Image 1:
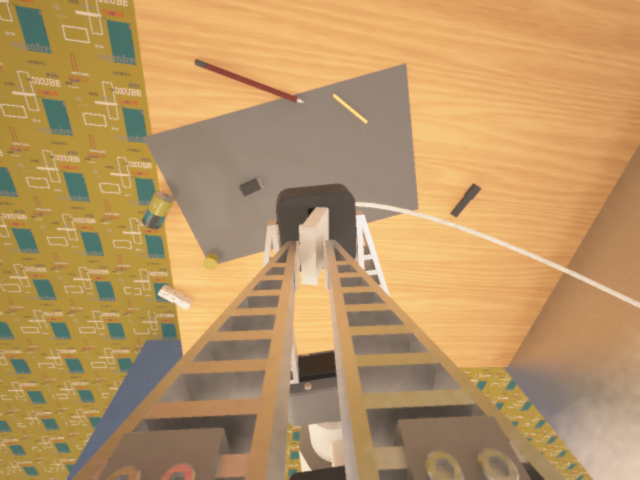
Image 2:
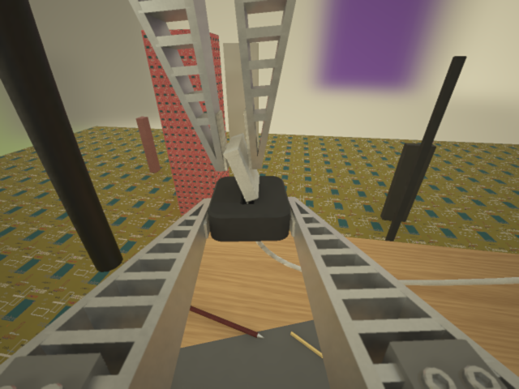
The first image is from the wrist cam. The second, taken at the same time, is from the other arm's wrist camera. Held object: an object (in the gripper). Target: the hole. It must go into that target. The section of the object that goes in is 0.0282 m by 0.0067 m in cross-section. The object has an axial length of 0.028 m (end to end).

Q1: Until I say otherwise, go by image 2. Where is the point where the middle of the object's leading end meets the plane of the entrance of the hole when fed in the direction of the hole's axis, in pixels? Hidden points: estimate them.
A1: (253, 190)
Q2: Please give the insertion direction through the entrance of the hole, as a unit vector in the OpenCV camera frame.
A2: [0.00, 0.87, 0.49]
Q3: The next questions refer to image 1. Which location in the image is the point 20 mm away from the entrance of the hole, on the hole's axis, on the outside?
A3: (320, 249)
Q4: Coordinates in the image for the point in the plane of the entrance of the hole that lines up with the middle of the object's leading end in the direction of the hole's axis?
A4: (322, 230)
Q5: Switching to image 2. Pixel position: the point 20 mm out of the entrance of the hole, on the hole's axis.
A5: (246, 157)
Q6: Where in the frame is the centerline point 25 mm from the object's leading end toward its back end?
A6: (236, 147)
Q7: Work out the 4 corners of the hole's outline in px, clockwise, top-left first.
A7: (242, 180), (254, 179), (254, 204), (240, 204)
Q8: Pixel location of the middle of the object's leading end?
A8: (253, 187)
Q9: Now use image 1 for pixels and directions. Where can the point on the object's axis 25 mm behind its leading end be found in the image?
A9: (309, 254)
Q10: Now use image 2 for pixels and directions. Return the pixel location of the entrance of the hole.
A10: (247, 191)
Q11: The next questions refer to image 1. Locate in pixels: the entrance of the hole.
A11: (316, 232)
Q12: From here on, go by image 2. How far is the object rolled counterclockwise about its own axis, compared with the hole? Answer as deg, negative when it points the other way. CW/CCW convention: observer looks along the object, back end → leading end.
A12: -3
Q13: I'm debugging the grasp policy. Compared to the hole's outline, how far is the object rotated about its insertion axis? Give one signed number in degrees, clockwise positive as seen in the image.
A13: 3°
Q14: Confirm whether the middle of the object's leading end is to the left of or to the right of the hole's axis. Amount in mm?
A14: Right, 3.2 mm
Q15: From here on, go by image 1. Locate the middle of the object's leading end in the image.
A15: (322, 232)
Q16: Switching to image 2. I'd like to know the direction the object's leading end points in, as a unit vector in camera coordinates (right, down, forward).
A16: [0.34, 0.82, 0.46]
